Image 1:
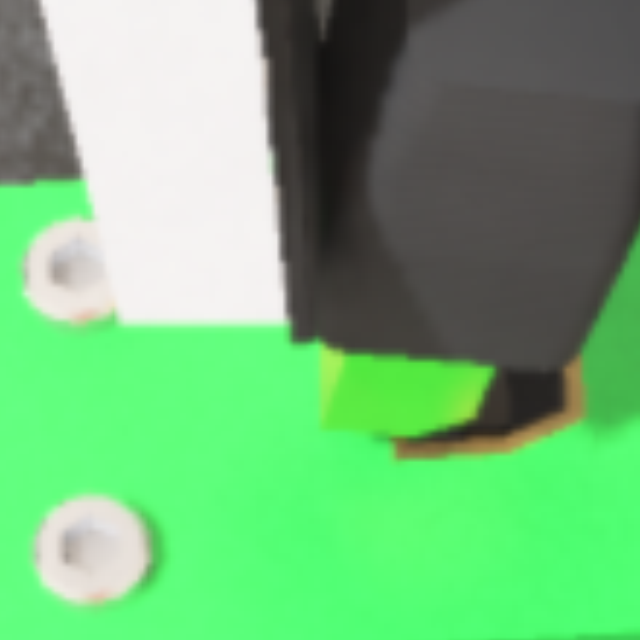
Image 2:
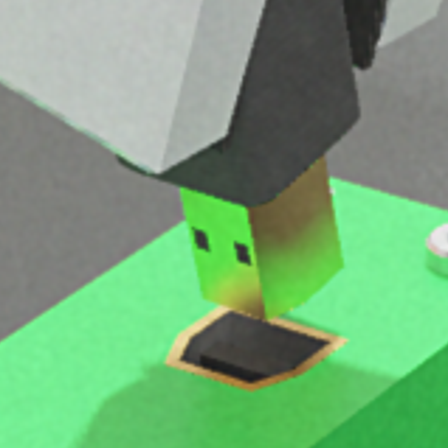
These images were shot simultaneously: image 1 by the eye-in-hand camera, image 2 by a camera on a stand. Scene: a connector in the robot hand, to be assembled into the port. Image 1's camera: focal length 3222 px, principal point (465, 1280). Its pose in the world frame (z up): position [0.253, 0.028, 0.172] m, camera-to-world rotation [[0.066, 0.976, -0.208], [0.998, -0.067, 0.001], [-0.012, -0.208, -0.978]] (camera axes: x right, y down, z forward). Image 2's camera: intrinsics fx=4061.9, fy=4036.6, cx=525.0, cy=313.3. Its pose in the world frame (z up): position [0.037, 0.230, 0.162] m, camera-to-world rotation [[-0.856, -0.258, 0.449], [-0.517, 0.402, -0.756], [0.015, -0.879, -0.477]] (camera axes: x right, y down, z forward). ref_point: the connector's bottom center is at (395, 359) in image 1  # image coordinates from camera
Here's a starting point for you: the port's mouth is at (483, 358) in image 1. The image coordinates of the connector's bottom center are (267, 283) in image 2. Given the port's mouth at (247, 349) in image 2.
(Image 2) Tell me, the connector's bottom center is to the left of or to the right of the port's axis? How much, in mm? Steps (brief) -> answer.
Bottom at (267, 283), port at (247, 349)
Gap along the axis ≈ 2.8 mm
Pushed straight in, it lands at (267, 319)
Its miss has a component of 20.5 px to the right
Scale that way ≈ 14.68 px/mm
Offset = 20.5 / 14.68 = 1.4 mm
So: 1.4 mm right

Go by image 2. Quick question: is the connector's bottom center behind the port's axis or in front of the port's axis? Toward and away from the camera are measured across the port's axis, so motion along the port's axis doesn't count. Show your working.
Image 2: bottom at (267, 283), port at (247, 349)
Image 1: bottom at (395, 359), port at (483, 358)
Let g be the gap along the axis, d the offset away from image 2's camera, and s the offset to the right in image 2
s ≈ 1.4 mm
In image 2 it looks 4.5 mm out along the axis: 0.87 g + 0.48 d = 4.5
In image 1 it looks 0.0 mm out along the axis: 0.47 g - 0.54 d + 0.7 s = 0.0
Solving: g = 2.8 mm, d = 4.3 mm
So: Behind

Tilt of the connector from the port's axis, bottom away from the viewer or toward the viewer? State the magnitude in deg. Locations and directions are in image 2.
9° away
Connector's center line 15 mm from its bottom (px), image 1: (455, 196)
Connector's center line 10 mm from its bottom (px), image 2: (244, 166)
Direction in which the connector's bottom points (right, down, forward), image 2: [0.11, 0.78, 0.61]
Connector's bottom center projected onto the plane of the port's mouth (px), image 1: (397, 388)
